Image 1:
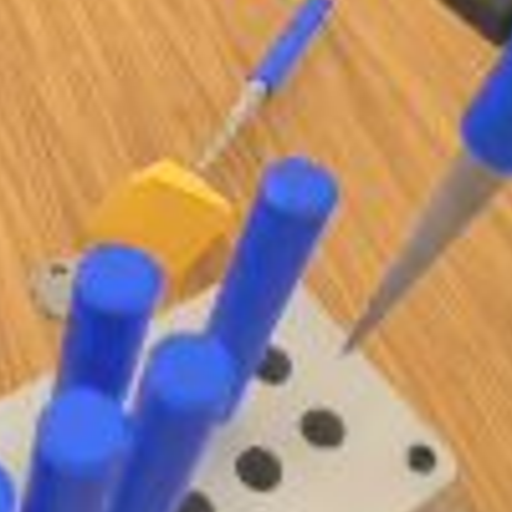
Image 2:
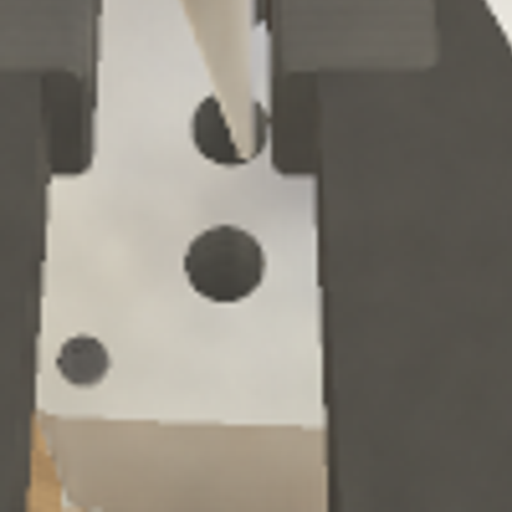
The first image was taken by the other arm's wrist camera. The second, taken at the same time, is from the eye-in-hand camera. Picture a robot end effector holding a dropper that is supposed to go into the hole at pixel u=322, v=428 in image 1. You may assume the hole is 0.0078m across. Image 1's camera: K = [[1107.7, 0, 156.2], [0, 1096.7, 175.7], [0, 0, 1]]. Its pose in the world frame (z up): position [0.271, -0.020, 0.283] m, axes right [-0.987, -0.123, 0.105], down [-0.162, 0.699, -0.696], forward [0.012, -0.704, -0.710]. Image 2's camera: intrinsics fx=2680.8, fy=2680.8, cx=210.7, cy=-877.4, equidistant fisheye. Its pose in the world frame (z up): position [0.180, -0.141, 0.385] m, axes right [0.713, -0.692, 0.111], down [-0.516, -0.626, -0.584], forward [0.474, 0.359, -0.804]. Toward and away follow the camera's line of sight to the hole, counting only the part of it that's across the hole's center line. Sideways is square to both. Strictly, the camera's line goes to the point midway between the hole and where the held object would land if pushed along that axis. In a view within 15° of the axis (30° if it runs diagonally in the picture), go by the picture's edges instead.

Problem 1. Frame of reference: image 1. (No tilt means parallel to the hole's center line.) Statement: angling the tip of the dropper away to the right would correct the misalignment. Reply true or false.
true
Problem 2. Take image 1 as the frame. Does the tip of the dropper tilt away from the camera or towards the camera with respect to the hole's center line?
away
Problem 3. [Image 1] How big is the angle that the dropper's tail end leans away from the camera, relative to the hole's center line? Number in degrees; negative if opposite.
-5
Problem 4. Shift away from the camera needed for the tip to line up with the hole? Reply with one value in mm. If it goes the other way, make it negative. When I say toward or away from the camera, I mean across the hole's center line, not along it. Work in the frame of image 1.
4
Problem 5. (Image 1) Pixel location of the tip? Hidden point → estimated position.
(344, 353)
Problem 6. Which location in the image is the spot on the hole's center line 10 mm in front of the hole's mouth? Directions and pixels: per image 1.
(340, 400)
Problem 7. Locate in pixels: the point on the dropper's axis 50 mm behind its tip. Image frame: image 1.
(483, 163)
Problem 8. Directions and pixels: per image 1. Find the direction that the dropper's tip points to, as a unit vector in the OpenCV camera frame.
[-0.16, 0.55, 0.82]
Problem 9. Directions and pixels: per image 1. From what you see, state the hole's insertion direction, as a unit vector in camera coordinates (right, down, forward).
[-0.17, 0.63, 0.76]
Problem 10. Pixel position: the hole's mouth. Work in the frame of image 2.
(225, 264)
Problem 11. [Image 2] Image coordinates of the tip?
(246, 151)
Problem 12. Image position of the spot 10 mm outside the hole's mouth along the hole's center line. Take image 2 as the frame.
(226, 242)
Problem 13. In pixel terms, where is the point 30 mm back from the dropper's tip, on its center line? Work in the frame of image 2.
(224, 36)
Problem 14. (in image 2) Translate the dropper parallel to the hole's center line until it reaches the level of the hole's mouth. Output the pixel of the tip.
(241, 218)
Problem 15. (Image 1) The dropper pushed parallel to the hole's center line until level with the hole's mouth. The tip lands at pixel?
(296, 435)
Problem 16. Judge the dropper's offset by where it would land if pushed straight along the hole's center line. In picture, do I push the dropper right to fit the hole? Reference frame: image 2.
No
